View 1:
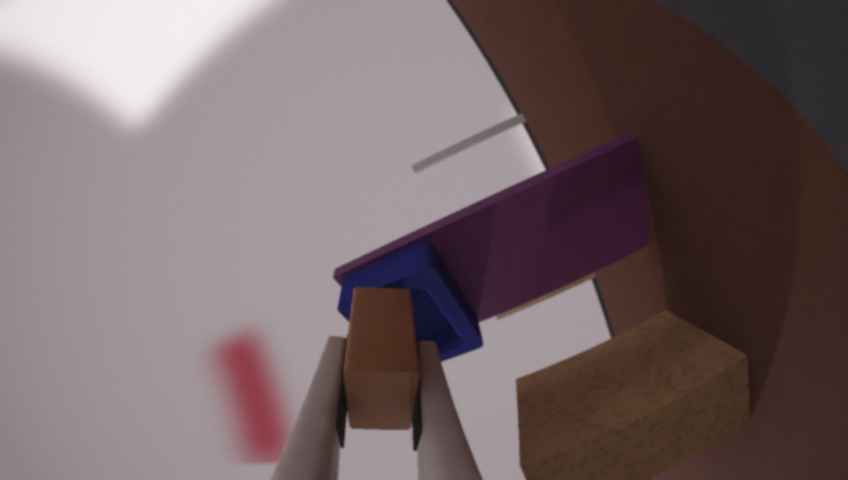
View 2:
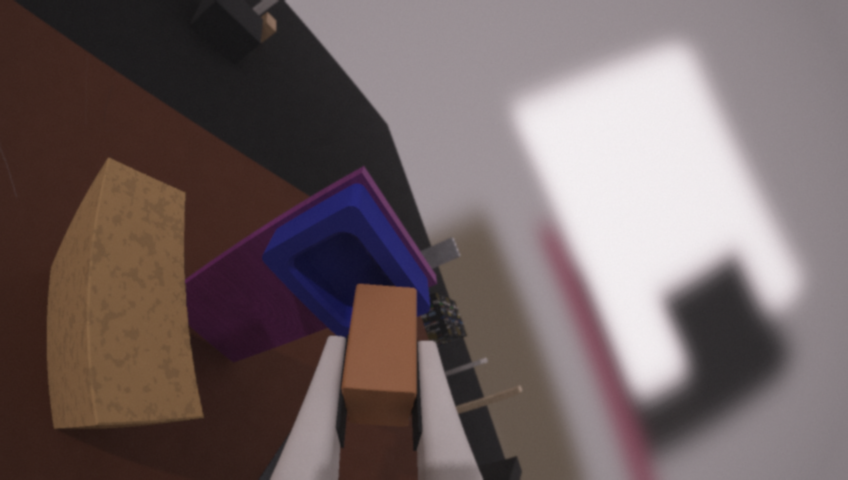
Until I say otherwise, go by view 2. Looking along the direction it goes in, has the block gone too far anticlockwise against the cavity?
No
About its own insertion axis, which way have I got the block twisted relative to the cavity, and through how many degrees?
Clockwise, through 34 degrees.
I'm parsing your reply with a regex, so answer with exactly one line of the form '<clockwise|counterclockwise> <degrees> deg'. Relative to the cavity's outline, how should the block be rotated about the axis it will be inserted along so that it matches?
counterclockwise 34 deg
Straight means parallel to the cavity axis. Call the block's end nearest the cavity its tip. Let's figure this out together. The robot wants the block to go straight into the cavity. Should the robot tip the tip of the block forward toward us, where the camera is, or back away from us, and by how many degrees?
Back away from us, 7 degrees.
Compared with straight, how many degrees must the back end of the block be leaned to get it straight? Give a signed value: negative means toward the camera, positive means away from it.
-7°
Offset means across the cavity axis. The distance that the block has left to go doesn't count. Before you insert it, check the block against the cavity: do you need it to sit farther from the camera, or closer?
Closer
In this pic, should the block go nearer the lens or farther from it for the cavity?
Nearer
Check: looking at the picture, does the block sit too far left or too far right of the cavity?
Too far right
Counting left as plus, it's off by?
-16.0 mm
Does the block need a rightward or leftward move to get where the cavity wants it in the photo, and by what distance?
Leftward, 16.0 mm
